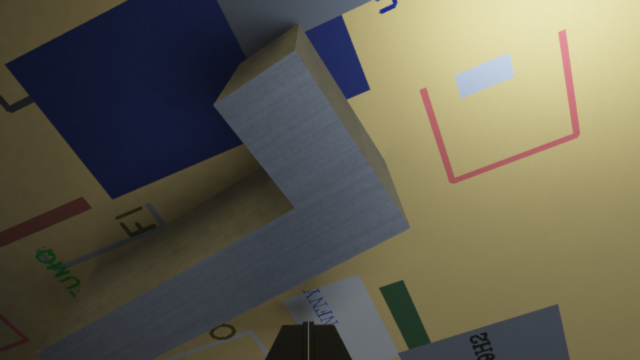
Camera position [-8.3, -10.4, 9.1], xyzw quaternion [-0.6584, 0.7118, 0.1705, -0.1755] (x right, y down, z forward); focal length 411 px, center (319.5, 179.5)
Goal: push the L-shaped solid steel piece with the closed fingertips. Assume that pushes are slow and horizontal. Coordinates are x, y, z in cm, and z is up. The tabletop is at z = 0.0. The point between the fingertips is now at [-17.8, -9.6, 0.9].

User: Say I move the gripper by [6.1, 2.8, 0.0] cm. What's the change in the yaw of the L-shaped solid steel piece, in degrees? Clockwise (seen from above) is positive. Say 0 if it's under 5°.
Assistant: 33
